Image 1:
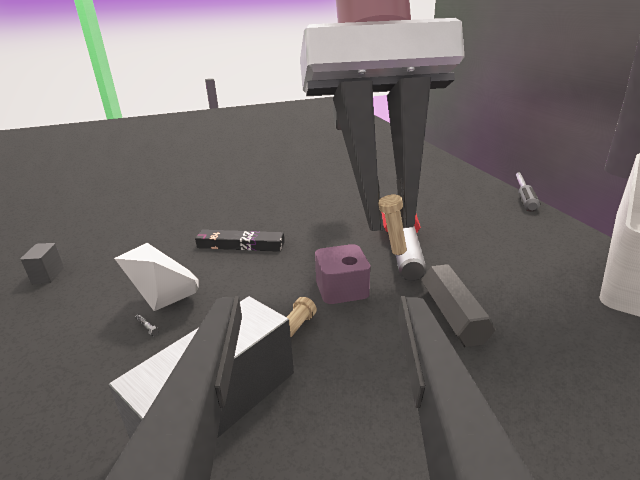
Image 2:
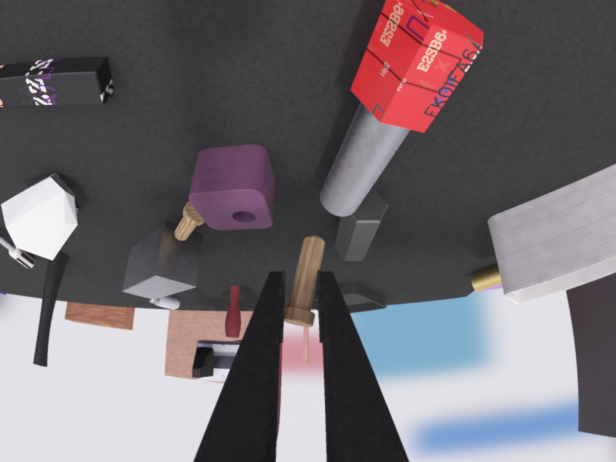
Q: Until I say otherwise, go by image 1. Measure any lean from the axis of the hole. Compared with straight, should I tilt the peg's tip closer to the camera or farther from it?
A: Closer to the camera.

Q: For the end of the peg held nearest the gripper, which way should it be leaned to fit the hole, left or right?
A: right

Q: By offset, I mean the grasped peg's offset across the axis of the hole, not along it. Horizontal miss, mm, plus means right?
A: 38.2 mm

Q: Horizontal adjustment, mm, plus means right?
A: -38.2 mm
